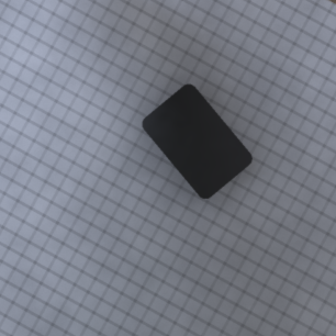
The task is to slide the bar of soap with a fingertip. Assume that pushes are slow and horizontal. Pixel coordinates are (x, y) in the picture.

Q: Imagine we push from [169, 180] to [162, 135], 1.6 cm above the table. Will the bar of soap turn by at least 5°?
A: Yes
